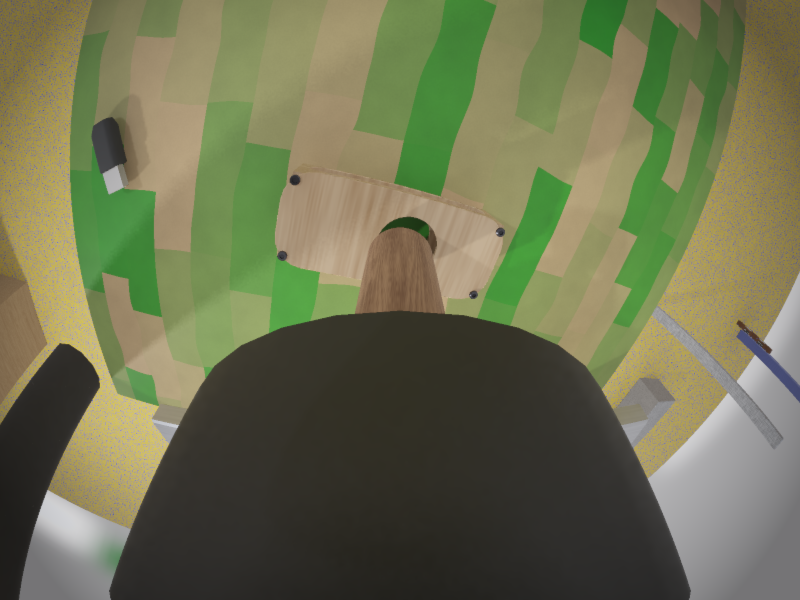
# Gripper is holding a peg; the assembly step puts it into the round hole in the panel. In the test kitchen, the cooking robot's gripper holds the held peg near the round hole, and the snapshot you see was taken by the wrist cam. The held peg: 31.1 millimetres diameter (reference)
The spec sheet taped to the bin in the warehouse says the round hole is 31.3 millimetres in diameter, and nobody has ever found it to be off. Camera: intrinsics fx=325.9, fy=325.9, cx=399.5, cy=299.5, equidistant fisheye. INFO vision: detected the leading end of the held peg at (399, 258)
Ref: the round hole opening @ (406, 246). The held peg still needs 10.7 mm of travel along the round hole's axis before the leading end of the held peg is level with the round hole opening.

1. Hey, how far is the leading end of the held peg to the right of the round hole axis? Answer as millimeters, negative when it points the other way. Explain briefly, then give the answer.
Tip at (399, 258), round hole at (406, 246)
Gap along the axis ≈ 10.7 mm
Pushed straight in, it lands at (397, 249)
Its miss has a component of 10.1 px to the left
Scale that way ≈ 1.97 px/mm
Offset = 10.1 / 1.97 = 5.1 mm
Answer: -5.1
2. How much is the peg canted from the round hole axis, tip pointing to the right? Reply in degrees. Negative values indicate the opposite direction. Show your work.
Tip at (399, 258)
30 mm back along its center line: (399, 289)
If it were straight, that would be at (409, 288)
The difference has a component of 8.9 px to the left
At about 2.52 px/mm, that's 8.9 / 2.52 = 3.5 mm
Its back end leans asin(3.5 / 30) = 7° that way, so its tip points to the right
Answer: 7
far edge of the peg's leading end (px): (409, 285)
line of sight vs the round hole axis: 23 degrees
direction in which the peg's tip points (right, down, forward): [0.00, -0.52, 0.85]
